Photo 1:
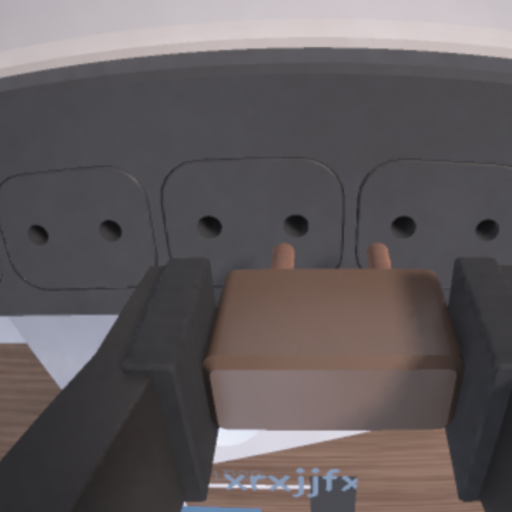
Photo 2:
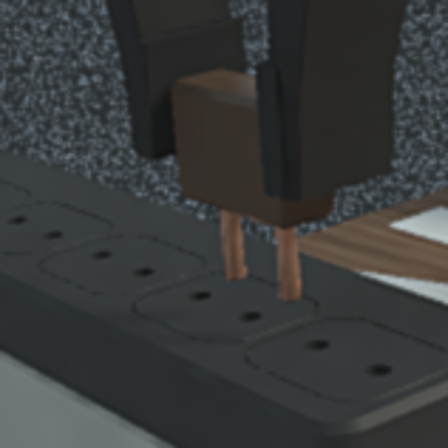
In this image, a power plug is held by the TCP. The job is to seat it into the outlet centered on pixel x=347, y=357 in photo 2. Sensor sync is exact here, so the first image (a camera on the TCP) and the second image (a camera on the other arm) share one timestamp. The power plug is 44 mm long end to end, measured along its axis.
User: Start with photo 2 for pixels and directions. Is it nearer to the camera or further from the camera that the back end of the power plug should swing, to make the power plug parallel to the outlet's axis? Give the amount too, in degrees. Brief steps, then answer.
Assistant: Tip at (262, 288)
30 mm back along its center line: (252, 152)
If it were straight, that would be at (250, 152)
The difference has a component of 0.3 px further from the camera
At about 1.35 px/mm, that's 0.3 / 1.35 = 0.2 mm
Its back end leans asin(0.2 / 30) = 0° that way
Answer: 0°
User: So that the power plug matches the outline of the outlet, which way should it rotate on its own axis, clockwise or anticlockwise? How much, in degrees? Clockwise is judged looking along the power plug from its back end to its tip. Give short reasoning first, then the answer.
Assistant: Across its tip, its midline runs from (254, 291) to (270, 285)
Matched to the outlet, that would run from (254, 290) to (270, 285)
So it's rolled about 1° anticlockwise
Answer: 1° clockwise
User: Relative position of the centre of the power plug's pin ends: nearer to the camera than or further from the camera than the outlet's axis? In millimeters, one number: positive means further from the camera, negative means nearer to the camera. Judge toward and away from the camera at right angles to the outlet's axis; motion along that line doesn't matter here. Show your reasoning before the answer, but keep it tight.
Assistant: Photo 2: tip at (262, 288), outlet at (347, 357)
Photo 1: tip at (330, 251), outlet at (446, 228)
Let g be the gap along the axis, d the offset away from photo 2's camera, and s the offset to the right in photo 2
s ≈ -16.3 mm
In photo 2 it looks 15.7 mm out along the axis: 0.92 g + 0.4 d + 0.01 s = 15.7
In photo 1 it looks -4.4 mm out along the axis: 0.49 g - 0.78 d - 0.39 s = -4.4
Solving: g = 8.8 mm, d = 19.3 mm
Answer: 19.3
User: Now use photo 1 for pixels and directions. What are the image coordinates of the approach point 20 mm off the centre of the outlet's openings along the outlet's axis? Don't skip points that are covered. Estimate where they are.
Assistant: (464, 276)
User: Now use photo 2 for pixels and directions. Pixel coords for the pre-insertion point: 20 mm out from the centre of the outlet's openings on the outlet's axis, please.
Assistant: (340, 264)
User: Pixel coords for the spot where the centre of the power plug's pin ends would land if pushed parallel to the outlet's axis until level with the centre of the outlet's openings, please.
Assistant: (265, 327)
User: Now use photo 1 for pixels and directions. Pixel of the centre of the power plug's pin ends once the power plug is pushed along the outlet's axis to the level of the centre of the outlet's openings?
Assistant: (330, 231)
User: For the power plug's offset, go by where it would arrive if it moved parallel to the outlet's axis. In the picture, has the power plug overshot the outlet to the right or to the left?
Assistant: It has overshot to the left.
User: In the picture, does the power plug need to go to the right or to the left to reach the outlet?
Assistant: It needs to go to the right.
